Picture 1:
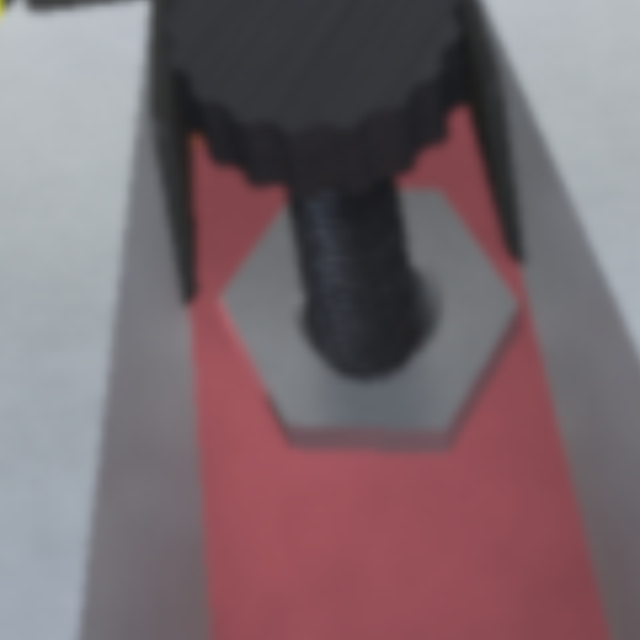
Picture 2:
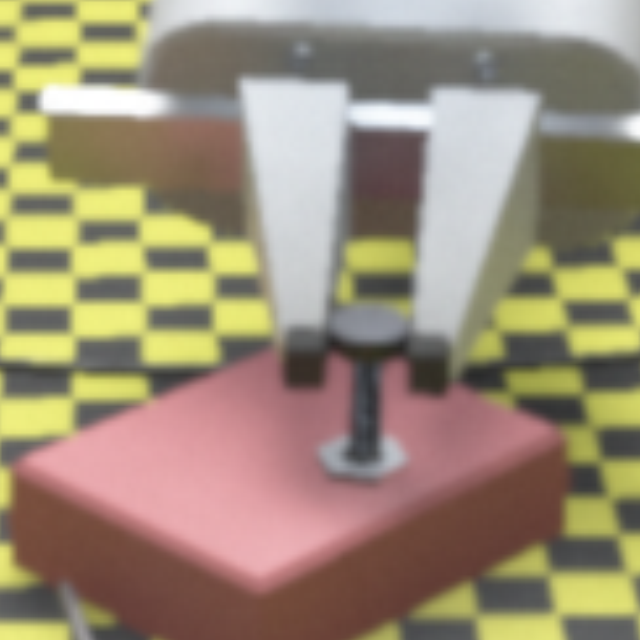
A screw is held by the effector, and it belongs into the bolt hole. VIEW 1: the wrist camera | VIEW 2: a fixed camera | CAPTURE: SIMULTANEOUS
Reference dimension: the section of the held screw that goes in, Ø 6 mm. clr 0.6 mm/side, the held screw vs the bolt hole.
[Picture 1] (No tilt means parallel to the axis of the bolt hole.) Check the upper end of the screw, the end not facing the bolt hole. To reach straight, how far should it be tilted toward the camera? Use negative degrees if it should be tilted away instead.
1.7°
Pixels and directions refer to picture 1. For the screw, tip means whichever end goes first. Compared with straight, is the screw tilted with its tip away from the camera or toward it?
It's tilted with its tip toward the camera.
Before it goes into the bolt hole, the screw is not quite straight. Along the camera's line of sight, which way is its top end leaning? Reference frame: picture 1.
Away from the camera
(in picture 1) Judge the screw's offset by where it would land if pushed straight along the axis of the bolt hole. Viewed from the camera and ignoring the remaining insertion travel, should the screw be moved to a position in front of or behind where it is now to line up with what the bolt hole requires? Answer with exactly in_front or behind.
behind
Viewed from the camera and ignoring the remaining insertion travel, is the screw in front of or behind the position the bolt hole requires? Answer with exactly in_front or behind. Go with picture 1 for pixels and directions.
in_front
